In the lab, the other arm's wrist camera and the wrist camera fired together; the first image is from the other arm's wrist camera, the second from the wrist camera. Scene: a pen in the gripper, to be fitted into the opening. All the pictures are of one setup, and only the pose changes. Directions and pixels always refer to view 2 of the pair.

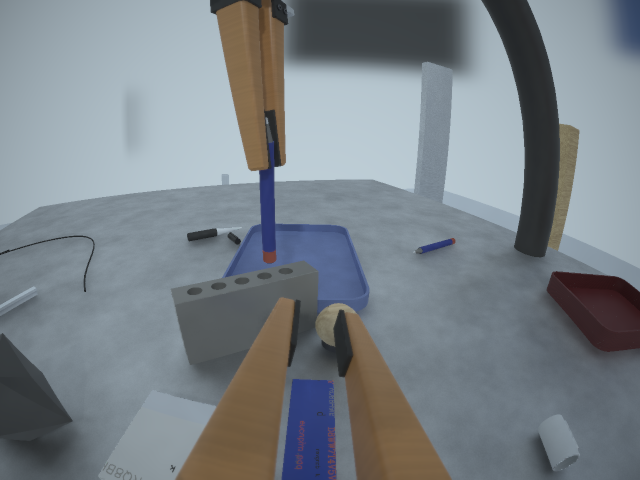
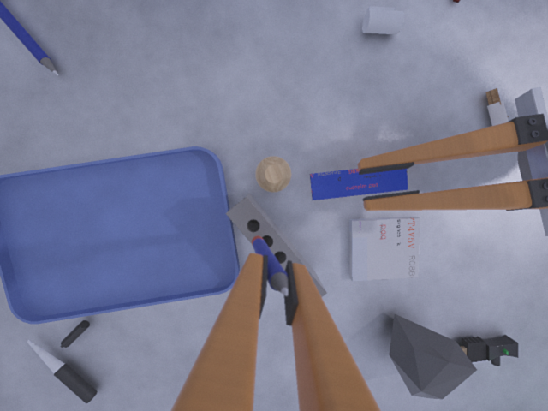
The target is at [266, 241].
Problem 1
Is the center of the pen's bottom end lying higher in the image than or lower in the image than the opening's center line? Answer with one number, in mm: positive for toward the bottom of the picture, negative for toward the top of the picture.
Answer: -2
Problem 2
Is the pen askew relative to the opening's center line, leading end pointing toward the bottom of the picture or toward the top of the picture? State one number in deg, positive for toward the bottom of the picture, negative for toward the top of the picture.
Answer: 1
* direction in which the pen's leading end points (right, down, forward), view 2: [-0.18, -0.08, 0.98]

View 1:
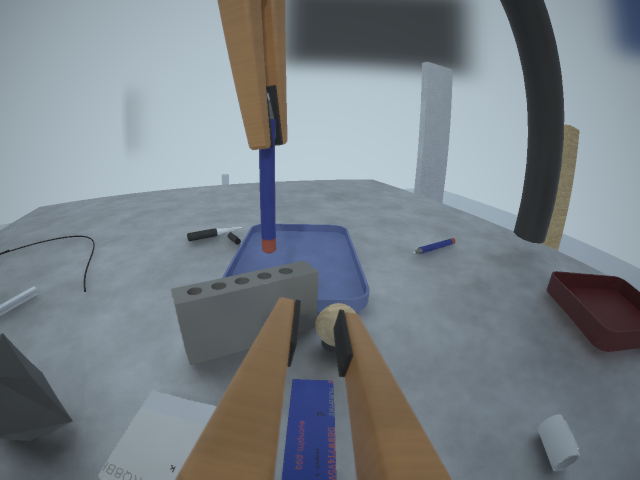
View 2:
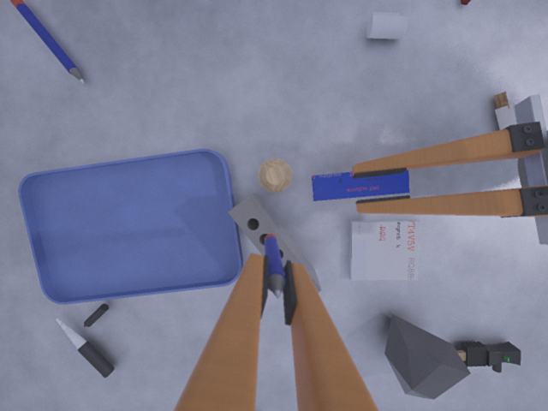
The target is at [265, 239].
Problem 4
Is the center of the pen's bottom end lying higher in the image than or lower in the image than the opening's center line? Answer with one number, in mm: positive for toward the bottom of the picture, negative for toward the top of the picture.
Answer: -5
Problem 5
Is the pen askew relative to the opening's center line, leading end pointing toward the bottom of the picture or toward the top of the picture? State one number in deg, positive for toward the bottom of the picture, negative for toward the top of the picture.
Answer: 1
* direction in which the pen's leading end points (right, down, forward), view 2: [-0.04, -0.10, 0.99]
